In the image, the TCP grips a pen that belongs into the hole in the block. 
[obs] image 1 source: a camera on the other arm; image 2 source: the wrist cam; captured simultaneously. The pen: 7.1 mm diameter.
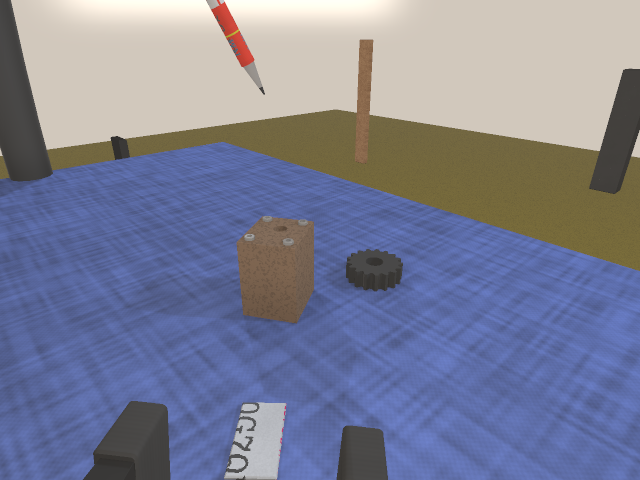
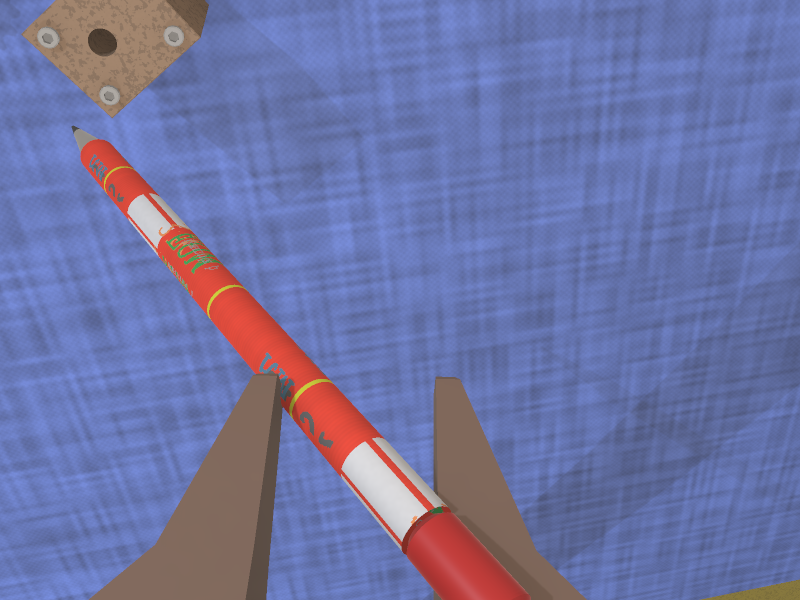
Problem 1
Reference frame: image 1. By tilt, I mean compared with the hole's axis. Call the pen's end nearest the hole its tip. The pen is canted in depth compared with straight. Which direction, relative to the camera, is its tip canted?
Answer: Away from the camera
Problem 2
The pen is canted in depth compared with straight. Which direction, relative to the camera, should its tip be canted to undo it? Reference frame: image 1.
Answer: Toward the camera
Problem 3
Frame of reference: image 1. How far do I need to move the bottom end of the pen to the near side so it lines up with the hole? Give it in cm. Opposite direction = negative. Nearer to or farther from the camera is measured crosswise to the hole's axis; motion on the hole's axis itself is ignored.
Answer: -0.32
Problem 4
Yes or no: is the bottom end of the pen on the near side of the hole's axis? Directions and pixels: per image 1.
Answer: yes
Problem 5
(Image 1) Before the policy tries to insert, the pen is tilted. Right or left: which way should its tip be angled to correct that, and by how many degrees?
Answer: Left, 25 degrees
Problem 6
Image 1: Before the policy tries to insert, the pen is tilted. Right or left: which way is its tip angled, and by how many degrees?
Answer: Right, 25 degrees
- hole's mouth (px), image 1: [280, 228]
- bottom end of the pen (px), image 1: [264, 94]
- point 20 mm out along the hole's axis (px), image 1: [278, 196]
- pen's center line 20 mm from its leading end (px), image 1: [244, 56]
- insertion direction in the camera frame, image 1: [0.00, 0.90, 0.43]
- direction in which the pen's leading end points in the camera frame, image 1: [0.40, 0.71, 0.58]
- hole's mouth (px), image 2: [102, 42]
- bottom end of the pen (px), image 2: [73, 127]
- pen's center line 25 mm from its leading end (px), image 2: [112, 171]
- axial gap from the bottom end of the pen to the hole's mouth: 7.54 cm
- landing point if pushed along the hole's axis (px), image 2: [123, 41]
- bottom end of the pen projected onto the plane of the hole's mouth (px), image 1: [271, 231]
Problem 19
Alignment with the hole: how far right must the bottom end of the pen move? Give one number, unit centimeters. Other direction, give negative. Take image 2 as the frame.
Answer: -0.61
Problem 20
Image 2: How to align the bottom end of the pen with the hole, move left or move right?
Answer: left
